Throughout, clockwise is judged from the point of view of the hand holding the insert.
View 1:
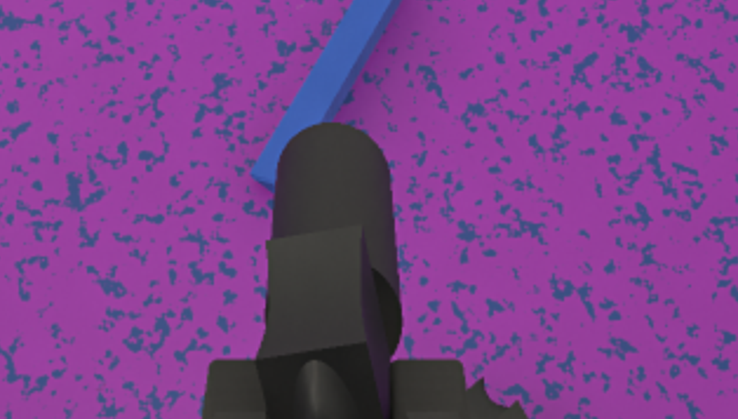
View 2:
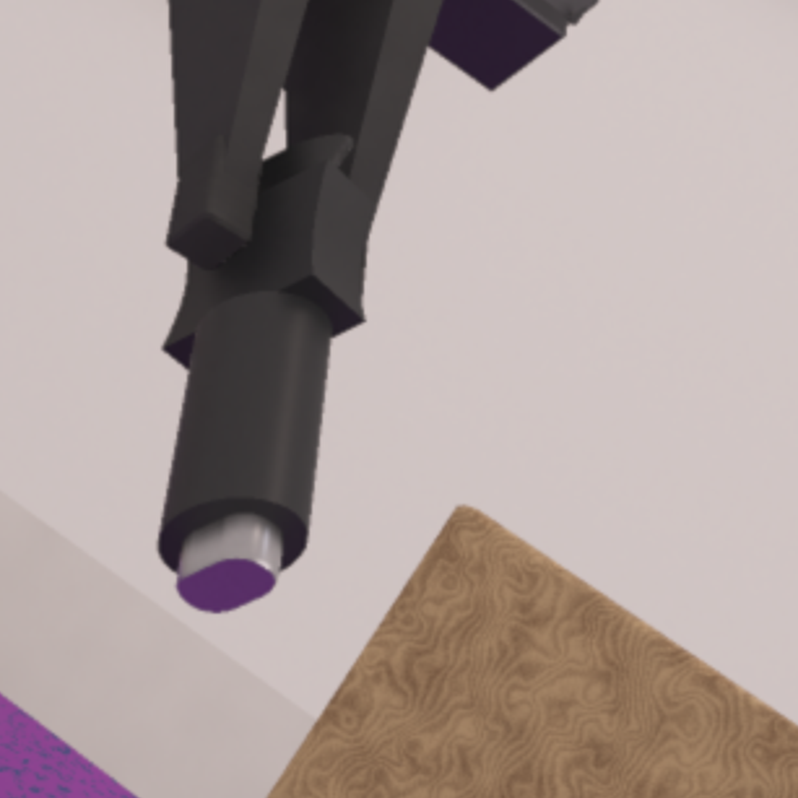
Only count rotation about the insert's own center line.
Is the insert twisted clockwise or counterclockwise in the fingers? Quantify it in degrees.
11° counterclockwise
